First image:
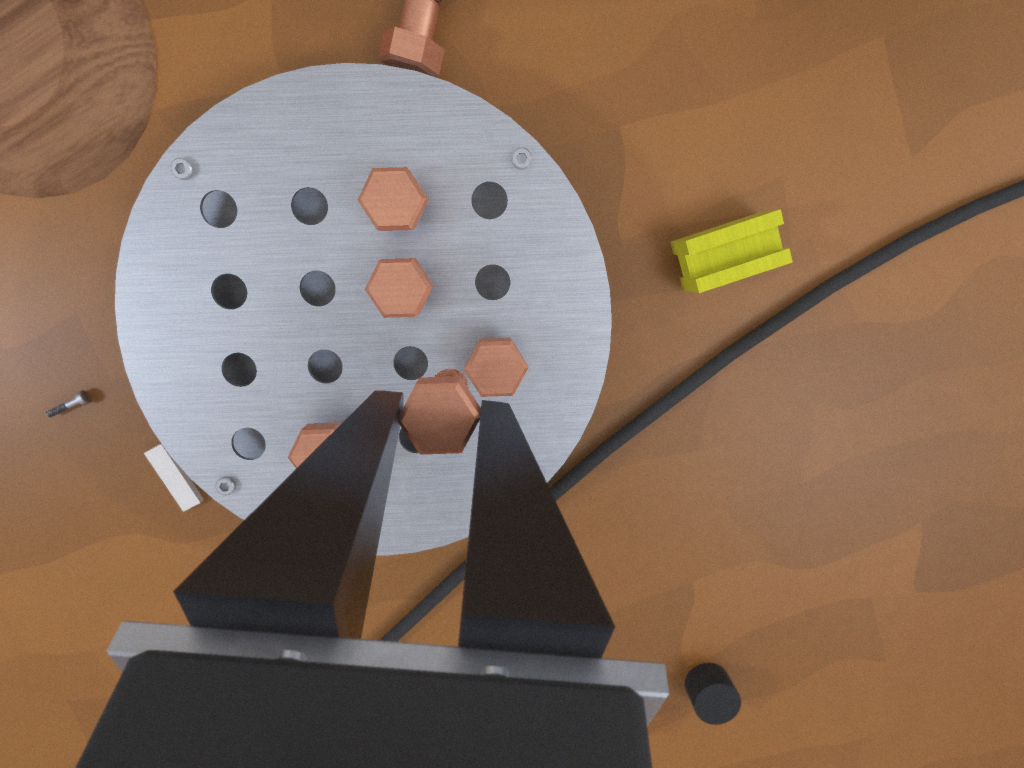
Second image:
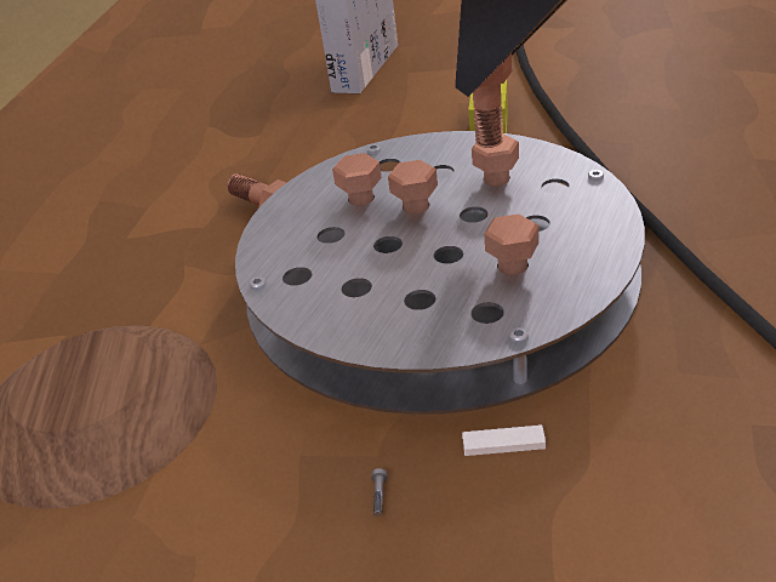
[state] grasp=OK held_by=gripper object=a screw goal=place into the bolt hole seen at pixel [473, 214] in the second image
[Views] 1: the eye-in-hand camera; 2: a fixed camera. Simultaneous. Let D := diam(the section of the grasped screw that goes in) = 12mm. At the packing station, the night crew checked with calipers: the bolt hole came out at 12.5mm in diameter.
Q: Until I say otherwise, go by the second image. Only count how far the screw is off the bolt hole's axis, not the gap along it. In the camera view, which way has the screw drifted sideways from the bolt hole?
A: To the right
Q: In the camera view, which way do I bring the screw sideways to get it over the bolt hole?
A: To the left
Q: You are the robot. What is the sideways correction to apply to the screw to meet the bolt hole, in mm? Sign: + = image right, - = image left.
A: -8.6 mm
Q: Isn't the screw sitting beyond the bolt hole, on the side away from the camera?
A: Yes
